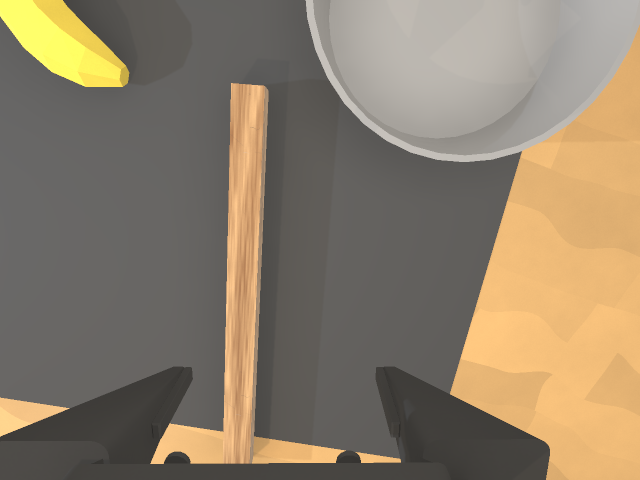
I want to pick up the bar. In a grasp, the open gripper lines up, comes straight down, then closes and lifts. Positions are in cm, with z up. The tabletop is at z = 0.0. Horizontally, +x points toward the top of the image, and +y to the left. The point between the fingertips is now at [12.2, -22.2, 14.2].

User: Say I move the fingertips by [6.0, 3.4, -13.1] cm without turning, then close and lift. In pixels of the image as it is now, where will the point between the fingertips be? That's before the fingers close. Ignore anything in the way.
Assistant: [244, 171]

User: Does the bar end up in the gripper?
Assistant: Yes

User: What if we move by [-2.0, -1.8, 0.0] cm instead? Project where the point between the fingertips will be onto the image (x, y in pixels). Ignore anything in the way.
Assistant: [336, 424]

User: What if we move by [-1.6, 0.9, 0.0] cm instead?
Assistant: [260, 413]

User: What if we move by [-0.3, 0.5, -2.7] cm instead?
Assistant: [276, 343]

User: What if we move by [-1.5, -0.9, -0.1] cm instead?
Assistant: [310, 409]
